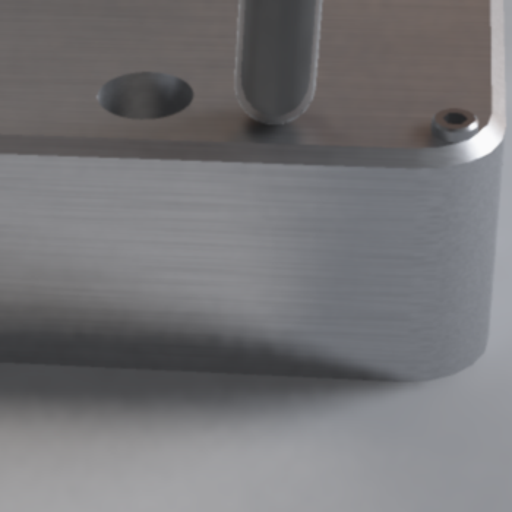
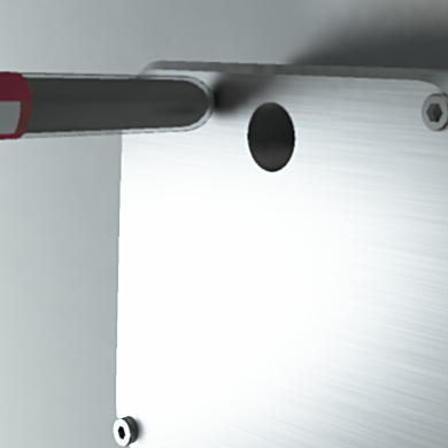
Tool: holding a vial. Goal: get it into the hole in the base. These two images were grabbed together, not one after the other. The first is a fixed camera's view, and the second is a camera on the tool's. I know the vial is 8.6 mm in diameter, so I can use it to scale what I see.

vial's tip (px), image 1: (272, 118)
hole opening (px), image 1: (145, 95)
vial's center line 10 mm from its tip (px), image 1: (278, 35)
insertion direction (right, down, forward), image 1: [0.05, 0.81, 0.59]
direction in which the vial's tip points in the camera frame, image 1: [0.01, 0.80, 0.60]
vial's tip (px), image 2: (209, 103)
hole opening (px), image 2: (270, 137)
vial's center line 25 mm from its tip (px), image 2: (35, 105)
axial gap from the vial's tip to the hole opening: 0.2 mm
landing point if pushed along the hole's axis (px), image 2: (210, 103)
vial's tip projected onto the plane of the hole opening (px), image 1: (272, 119)

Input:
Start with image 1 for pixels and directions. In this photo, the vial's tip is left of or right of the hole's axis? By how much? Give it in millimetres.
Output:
right, 13.7 mm

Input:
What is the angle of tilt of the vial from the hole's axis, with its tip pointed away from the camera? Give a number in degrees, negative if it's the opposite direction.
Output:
0

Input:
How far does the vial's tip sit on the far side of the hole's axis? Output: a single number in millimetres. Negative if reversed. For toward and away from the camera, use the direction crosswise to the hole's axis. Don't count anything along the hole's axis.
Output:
-5.5

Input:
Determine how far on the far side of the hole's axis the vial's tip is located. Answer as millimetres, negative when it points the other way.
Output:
-5.5

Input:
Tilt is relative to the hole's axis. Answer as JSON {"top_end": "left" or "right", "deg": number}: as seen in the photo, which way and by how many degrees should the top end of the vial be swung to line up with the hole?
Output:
{"top_end": "left", "deg": 2}

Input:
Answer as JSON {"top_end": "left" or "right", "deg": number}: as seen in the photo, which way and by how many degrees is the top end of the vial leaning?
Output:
{"top_end": "right", "deg": 2}
